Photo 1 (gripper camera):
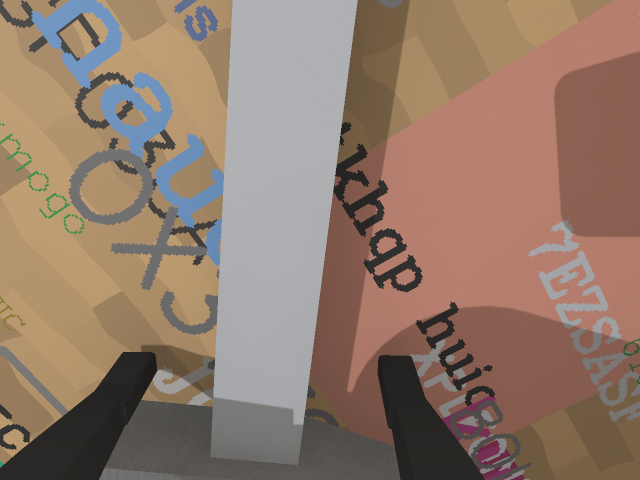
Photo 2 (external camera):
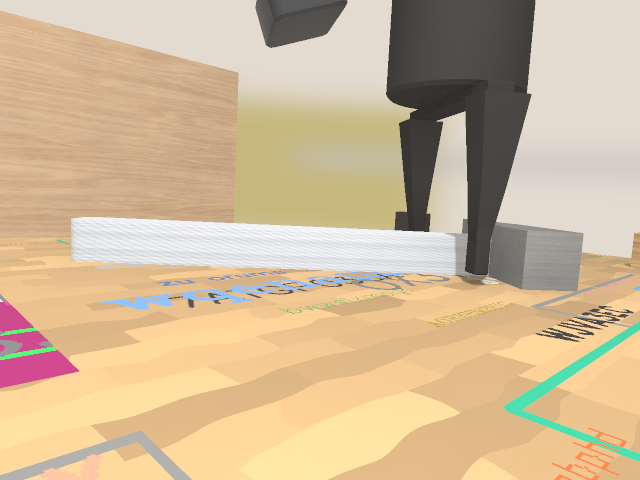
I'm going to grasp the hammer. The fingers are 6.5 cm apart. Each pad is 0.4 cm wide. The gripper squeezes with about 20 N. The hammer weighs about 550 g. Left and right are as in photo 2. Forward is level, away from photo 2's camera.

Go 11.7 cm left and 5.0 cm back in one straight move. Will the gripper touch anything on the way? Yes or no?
Yes
